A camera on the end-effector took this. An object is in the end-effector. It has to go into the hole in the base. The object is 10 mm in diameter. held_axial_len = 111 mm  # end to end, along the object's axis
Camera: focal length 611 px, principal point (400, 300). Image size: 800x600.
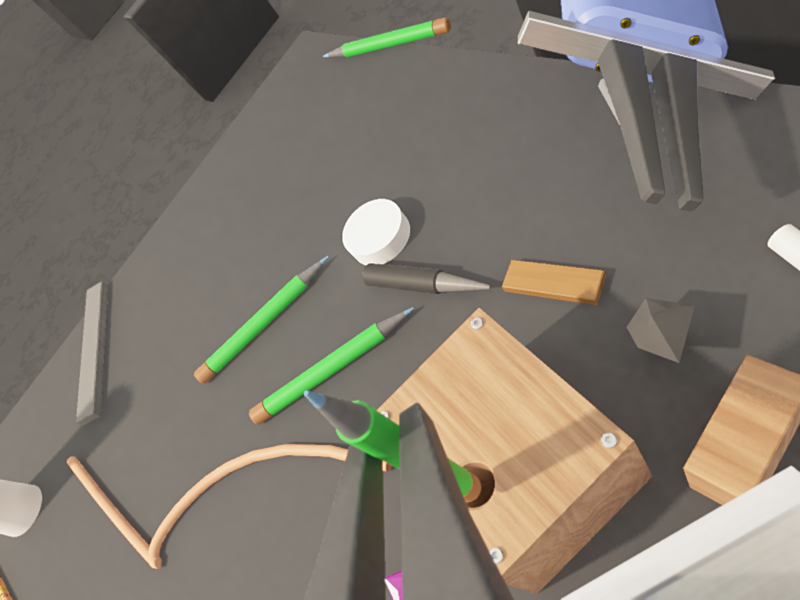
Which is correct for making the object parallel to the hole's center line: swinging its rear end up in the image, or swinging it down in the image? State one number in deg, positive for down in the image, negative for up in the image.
-3.1

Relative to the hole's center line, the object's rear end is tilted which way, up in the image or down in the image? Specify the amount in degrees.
down, 3.1°

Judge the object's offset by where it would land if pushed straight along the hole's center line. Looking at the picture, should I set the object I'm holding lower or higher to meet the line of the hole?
higher

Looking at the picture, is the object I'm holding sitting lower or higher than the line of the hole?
lower

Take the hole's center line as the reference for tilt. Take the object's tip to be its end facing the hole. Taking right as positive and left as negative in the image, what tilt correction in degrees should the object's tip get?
3.6°

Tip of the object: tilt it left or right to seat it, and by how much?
Right by 3.6°

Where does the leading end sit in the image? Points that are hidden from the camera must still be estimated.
(467, 487)

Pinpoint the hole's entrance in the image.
(472, 484)

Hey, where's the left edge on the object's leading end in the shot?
(457, 489)

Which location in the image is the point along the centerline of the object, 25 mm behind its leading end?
(444, 474)

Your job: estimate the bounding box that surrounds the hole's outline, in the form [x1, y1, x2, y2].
[451, 461, 494, 507]

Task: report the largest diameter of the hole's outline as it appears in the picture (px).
46 px

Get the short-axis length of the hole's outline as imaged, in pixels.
42 px

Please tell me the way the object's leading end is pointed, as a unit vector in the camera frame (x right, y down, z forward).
[0.39, 0.43, 0.82]

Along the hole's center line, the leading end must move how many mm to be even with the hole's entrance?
9.5 mm

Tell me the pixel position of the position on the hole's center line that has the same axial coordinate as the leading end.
(463, 478)

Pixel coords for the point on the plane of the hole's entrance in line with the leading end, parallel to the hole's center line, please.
(477, 493)
